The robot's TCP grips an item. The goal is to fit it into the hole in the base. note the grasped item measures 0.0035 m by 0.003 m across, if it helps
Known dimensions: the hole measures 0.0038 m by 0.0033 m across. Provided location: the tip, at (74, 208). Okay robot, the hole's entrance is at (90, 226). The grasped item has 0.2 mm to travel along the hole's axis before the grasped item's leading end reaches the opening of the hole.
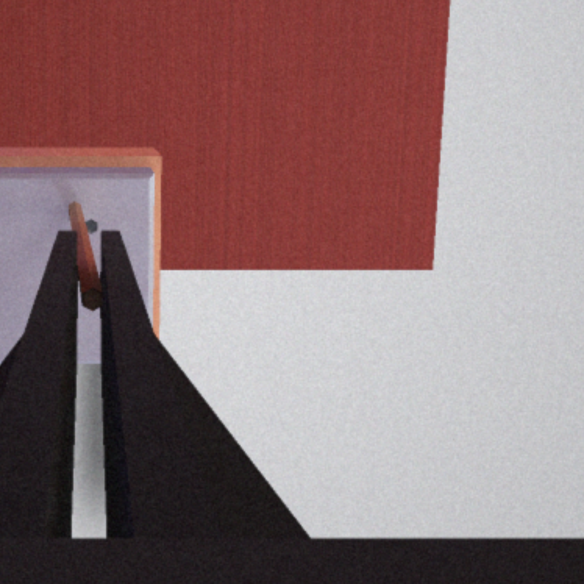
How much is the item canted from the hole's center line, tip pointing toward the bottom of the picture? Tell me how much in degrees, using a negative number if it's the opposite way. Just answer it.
0
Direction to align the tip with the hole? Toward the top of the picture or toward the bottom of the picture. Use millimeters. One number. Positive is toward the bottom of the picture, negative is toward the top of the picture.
4.6
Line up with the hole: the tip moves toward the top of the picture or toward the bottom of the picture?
down
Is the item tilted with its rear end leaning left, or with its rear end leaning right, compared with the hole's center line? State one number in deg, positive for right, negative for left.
3
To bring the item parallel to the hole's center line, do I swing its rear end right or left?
left
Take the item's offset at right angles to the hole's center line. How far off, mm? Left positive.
4.0 mm
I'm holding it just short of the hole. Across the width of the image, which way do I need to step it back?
To the right.
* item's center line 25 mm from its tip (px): (78, 229)
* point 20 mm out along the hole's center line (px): (91, 245)
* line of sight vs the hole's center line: 12 degrees
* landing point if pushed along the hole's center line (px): (74, 207)
